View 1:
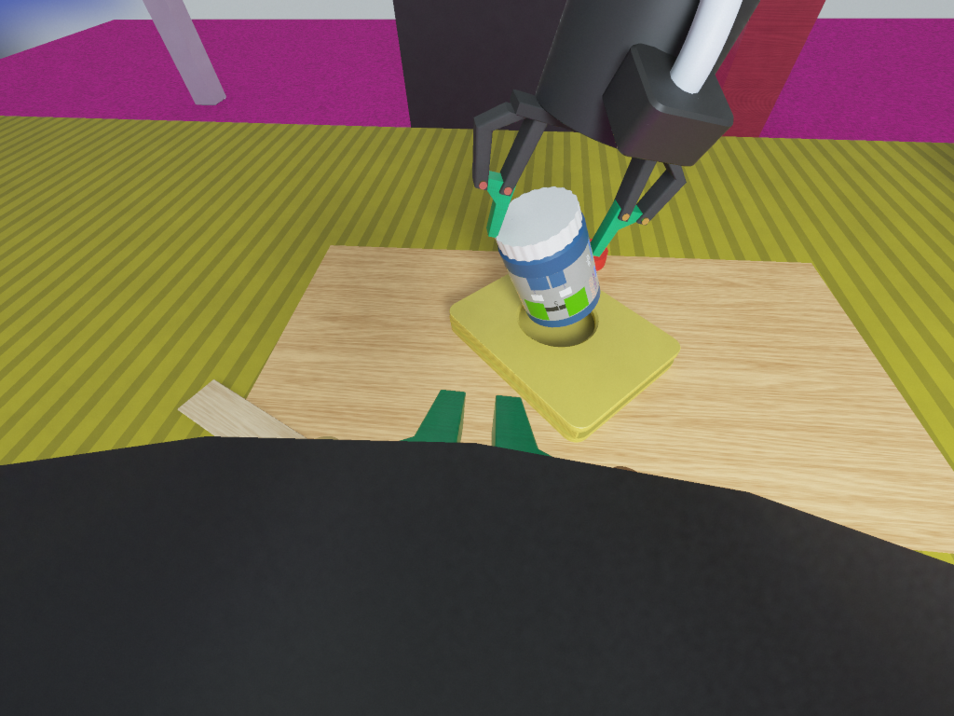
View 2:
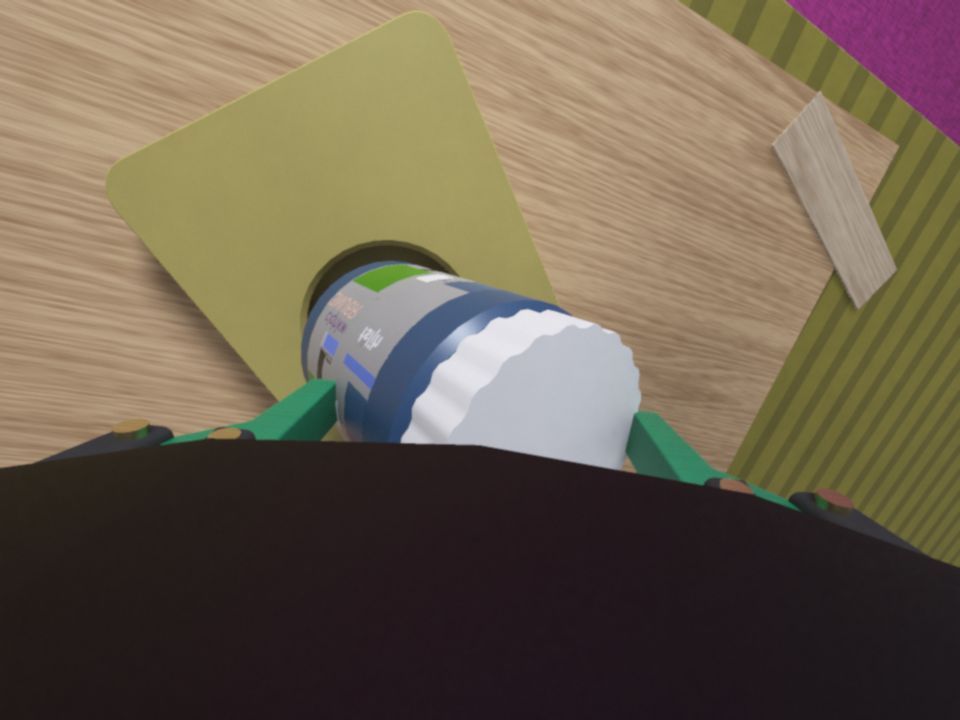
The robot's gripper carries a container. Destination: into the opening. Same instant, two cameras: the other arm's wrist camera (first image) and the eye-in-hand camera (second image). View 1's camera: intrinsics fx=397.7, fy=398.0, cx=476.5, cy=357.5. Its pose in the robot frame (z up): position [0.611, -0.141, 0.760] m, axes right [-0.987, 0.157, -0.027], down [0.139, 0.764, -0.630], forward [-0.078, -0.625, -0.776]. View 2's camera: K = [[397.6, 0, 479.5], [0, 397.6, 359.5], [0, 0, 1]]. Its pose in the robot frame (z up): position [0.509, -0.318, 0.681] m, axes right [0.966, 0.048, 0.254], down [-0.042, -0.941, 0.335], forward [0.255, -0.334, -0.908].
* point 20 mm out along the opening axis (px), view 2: (395, 343)
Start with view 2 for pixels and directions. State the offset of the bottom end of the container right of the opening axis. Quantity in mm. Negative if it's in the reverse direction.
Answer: -2.2
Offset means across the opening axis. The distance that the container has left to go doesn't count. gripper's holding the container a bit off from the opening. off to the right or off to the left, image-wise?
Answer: to the left
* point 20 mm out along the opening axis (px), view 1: (560, 297)
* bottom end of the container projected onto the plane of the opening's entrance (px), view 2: (387, 333)
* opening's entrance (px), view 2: (392, 328)
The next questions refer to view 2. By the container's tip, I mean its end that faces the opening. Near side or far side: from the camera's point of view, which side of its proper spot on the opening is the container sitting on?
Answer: Far side
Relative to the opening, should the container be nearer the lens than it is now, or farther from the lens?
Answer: Nearer
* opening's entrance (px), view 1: (557, 316)
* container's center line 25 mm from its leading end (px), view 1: (554, 276)
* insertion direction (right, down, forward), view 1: [0.03, 0.63, 0.78]
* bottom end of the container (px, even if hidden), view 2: (389, 346)
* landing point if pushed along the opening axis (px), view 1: (558, 314)
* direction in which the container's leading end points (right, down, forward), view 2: [-0.58, -0.31, 0.75]
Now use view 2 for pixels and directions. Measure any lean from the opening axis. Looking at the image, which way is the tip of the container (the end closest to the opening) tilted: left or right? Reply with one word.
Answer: left
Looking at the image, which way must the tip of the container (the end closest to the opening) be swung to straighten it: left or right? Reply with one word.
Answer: right
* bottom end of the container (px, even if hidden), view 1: (561, 298)
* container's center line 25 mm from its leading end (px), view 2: (422, 369)
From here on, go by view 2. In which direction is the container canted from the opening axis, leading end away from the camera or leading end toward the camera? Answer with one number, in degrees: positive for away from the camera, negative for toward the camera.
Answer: -4
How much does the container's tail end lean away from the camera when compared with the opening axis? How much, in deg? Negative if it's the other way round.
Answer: 4
